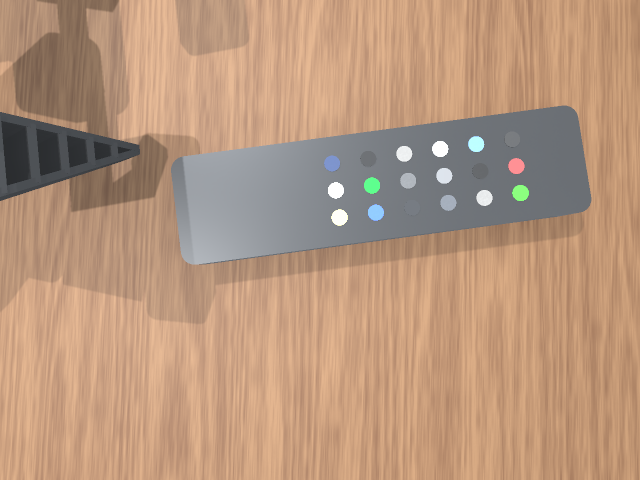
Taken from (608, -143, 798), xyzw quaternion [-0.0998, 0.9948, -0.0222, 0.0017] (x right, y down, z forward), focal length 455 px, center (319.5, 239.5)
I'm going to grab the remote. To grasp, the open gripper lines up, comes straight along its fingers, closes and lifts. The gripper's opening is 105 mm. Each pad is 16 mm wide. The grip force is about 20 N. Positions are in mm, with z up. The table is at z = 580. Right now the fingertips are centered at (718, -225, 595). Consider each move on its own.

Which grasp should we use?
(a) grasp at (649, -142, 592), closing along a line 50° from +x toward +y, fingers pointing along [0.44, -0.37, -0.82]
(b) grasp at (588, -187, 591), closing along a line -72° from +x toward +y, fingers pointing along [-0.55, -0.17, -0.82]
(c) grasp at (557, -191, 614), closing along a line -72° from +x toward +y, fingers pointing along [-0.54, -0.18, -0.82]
(b)
